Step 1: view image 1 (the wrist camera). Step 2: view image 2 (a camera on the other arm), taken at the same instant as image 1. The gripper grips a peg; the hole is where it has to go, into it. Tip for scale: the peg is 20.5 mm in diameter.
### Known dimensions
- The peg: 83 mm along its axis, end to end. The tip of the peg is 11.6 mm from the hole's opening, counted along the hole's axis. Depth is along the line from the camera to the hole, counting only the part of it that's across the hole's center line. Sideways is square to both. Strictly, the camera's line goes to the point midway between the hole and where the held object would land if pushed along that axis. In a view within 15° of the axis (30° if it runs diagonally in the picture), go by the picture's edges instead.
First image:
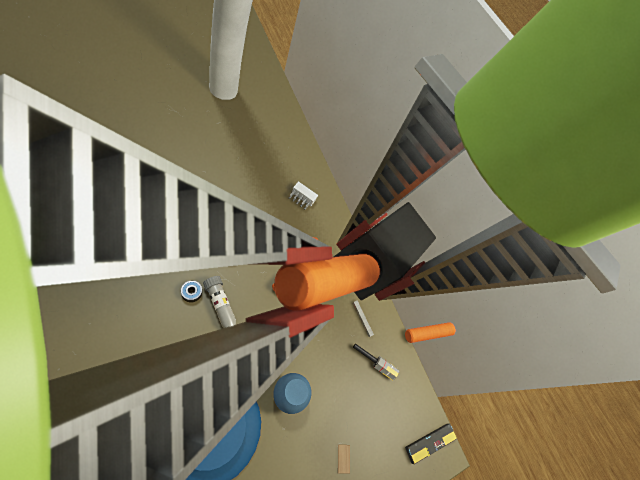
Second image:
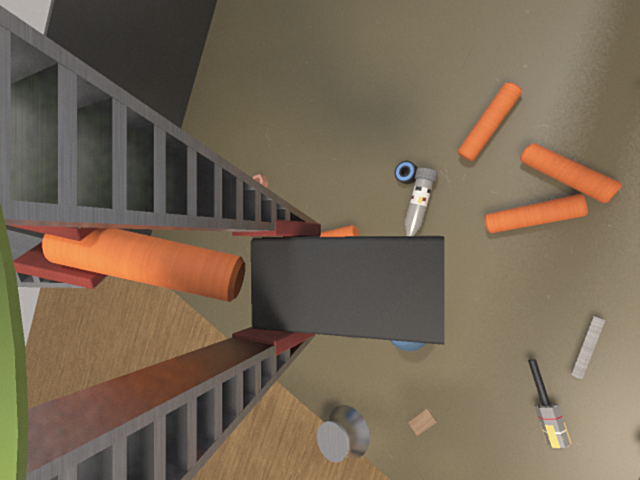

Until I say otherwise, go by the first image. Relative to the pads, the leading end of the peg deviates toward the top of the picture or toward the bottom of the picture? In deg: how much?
0°
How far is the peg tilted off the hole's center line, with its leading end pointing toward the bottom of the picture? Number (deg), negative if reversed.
+11
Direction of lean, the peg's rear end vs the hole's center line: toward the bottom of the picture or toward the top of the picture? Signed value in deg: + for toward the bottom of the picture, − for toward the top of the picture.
-11
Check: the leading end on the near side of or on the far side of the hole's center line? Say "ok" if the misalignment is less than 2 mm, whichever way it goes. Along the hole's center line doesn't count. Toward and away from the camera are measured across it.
near side
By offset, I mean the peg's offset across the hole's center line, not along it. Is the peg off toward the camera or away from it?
toward
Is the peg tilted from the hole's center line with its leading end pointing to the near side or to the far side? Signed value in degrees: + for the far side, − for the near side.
+18
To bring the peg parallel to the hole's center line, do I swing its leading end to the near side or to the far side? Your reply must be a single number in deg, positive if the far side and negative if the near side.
-18
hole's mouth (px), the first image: [365, 265]
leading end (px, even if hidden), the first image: [364, 270]
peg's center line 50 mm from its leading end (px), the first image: [327, 278]
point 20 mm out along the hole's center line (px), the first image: [350, 278]
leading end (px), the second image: [239, 280]
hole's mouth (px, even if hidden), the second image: [269, 275]
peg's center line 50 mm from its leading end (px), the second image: [129, 255]
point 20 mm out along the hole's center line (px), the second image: [230, 274]
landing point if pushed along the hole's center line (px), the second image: [263, 280]
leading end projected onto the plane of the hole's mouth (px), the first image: [372, 263]
